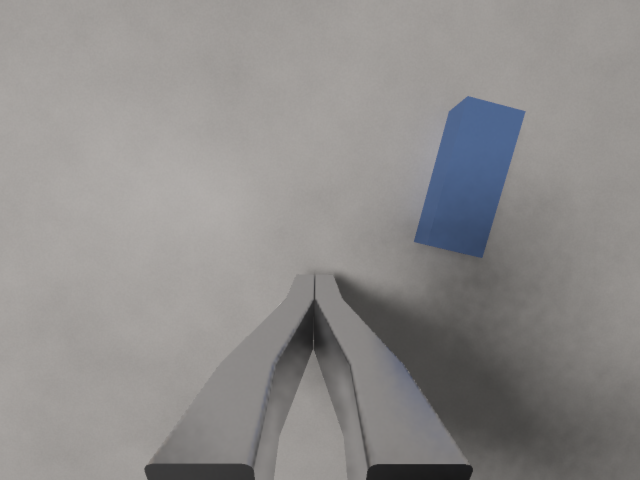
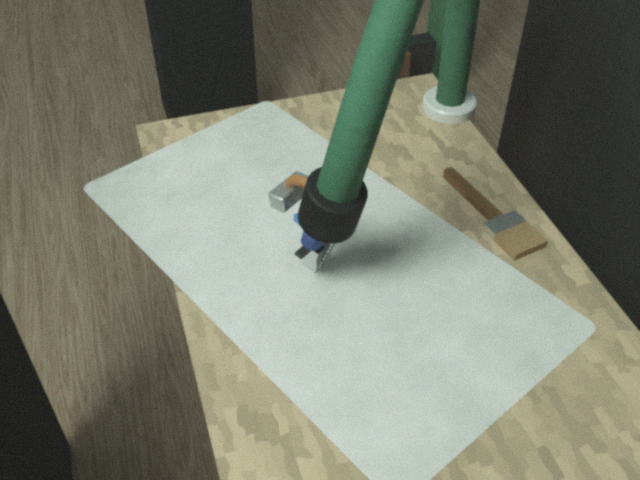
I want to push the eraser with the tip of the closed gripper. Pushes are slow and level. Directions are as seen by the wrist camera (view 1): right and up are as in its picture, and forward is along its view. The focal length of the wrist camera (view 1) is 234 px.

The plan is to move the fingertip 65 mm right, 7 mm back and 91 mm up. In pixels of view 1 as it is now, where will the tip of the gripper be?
(479, 72)

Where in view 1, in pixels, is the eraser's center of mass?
(464, 182)

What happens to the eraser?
It slides, and turns clockwise by about 15° (seen from above).

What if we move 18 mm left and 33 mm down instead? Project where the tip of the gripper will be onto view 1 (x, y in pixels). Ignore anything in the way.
(271, 377)

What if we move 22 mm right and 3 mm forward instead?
(365, 297)
